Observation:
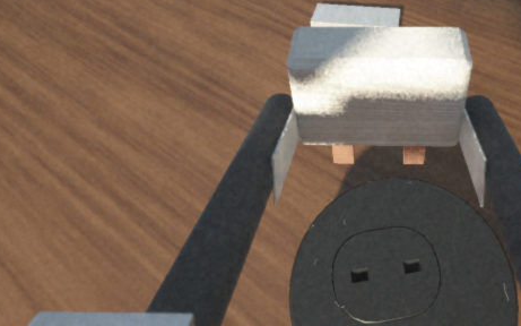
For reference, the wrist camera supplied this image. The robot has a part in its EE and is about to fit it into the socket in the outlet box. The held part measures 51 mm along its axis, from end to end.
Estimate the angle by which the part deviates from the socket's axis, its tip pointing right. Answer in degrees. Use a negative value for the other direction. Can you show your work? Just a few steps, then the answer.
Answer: Tip at (378, 158)
50 mm back along its center line: (379, 46)
If it were straight, that would be at (379, 36)
The difference has a component of 0.6 px right
At about 3.91 px/mm, that's 0.6 / 3.91 = 0.2 mm
Its back end leans asin(0.2 / 50) = 0° that way
Answer: 0
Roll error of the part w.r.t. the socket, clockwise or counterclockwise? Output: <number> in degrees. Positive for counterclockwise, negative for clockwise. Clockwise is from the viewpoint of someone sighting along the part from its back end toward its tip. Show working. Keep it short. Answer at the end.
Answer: Across its tip, its midline runs from (334, 158) to (423, 159)
Matched to the socket, that would run from (334, 165) to (421, 152)
So it's rolled about 10° clockwise
Answer: -10
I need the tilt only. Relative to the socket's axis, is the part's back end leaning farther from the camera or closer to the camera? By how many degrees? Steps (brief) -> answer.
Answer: If it were straight, the part would be seen about 36° from end-on
It's seen about 32° from end-on
Its back end leans 36 - 32 = 4° closer to the camera, so its tip points farther from the camera
Answer: 4° closer
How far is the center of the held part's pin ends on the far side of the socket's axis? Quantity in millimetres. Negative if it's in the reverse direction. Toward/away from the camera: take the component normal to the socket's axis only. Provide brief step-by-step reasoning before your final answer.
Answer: Tip at (378, 158), socket at (386, 270)
Gap along the axis ≈ 75.4 mm
Pushed straight in, it lands at (378, 275)
Its miss has a component of 5.3 px closer to the camera
Scale that way ≈ 2.62 px/mm
Offset = 5.3 / 2.62 = 2.0 mm
Answer: -2.0
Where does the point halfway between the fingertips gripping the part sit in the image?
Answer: (379, 109)
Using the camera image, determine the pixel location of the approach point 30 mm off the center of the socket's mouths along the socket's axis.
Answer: (387, 230)
